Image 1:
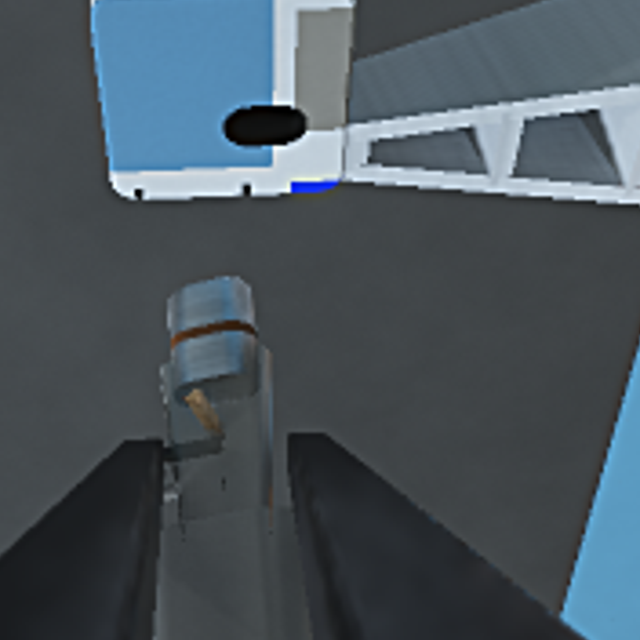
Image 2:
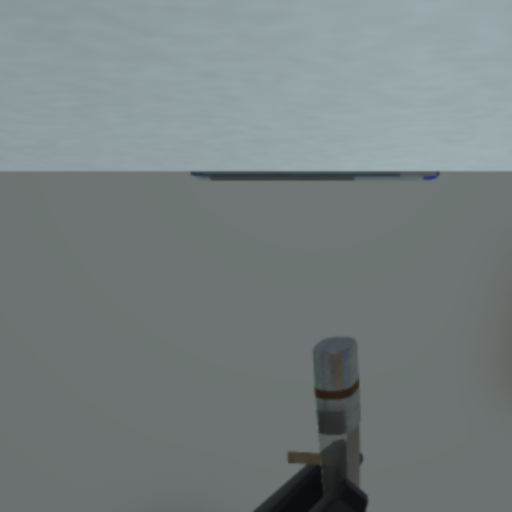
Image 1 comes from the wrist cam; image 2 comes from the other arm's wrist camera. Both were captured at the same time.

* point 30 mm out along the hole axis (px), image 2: (343, 410)
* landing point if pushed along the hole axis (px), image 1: (204, 122)
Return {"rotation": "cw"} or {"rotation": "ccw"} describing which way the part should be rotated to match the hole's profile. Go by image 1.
{"rotation": "cw"}
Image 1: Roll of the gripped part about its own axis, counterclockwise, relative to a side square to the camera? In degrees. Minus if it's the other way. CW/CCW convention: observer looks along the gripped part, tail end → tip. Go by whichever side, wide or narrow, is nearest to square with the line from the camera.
16
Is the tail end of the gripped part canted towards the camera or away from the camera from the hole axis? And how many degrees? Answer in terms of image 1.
3 deg away
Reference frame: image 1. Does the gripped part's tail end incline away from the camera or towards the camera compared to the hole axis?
away
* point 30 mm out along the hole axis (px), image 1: (282, 354)
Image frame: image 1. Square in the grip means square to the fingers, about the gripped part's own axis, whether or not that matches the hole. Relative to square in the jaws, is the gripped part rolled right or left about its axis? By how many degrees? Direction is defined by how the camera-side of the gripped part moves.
17 deg left
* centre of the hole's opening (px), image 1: (265, 126)
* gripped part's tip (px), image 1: (210, 295)
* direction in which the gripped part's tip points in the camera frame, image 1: [-0.05, -0.83, 0.56]
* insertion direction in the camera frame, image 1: [-0.02, -0.80, 0.60]
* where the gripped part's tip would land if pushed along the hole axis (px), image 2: (335, 167)
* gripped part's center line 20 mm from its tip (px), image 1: (223, 482)
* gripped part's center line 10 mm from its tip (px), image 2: (338, 419)
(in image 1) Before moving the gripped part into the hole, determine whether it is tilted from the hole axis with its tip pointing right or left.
left
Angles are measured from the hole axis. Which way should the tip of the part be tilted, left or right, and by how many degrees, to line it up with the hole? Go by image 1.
Right, 2 degrees
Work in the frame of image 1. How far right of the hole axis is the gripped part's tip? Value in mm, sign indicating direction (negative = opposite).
-6.5
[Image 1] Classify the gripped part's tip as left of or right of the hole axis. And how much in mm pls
6.5 mm left
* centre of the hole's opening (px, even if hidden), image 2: (343, 172)
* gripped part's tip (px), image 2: (335, 343)
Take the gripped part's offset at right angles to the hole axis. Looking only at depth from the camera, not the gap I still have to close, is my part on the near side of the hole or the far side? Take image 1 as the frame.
It's on the near side.
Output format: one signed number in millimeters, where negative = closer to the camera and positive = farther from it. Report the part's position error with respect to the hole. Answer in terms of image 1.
-1.1
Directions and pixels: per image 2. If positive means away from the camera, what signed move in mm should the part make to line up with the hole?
-6.5 mm
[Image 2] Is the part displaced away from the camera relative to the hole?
Yes
